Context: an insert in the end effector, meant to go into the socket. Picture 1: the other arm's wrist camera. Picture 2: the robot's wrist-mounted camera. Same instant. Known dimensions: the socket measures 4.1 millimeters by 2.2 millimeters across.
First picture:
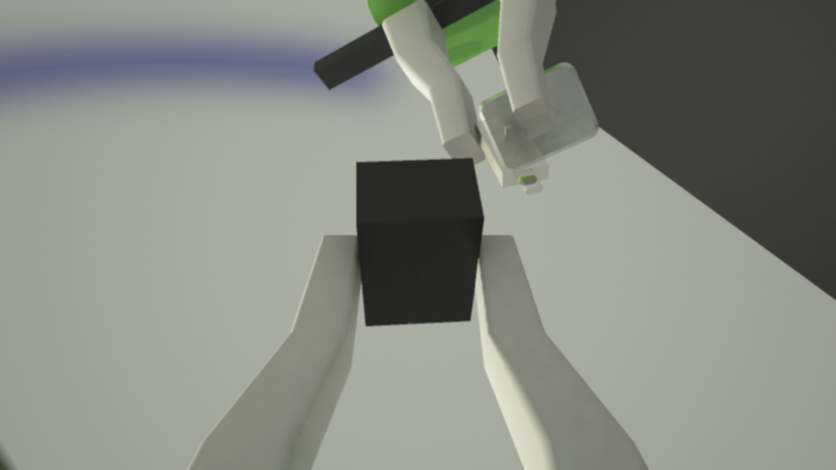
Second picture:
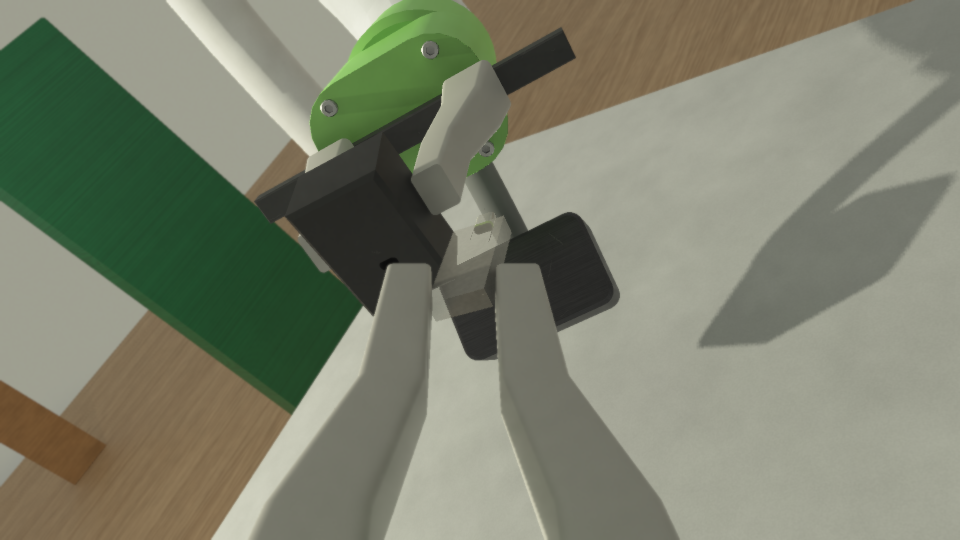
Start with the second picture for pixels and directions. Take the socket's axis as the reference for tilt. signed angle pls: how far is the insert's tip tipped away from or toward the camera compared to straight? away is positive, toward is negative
+4°
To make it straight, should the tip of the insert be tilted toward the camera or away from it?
The tip should be tilted 4° toward the camera.
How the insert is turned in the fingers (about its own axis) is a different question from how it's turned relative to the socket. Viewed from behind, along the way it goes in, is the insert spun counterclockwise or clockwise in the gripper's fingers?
counterclockwise
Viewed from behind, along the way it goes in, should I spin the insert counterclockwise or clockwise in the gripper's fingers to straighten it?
clockwise
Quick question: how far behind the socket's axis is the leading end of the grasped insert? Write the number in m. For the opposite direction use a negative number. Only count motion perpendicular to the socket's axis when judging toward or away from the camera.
-0.015
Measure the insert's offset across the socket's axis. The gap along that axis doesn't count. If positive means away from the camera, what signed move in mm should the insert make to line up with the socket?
+15 mm
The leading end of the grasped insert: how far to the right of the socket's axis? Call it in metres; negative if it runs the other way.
0.018
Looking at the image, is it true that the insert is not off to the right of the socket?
No
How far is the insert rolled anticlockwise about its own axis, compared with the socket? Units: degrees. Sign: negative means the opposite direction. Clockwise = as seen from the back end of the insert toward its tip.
-5
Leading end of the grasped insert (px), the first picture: [534, 190]
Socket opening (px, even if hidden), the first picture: [419, 199]
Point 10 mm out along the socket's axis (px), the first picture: [416, 164]
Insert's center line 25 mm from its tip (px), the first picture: [498, 130]
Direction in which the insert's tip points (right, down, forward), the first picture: [0.19, 0.62, -0.76]
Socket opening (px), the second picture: [389, 263]
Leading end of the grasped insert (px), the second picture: [486, 217]
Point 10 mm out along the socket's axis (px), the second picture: [384, 296]
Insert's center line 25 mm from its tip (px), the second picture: [462, 295]
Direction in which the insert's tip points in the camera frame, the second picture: [0.16, -0.55, 0.82]
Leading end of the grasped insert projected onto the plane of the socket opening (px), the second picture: [486, 207]
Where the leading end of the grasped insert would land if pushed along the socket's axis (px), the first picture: [537, 201]
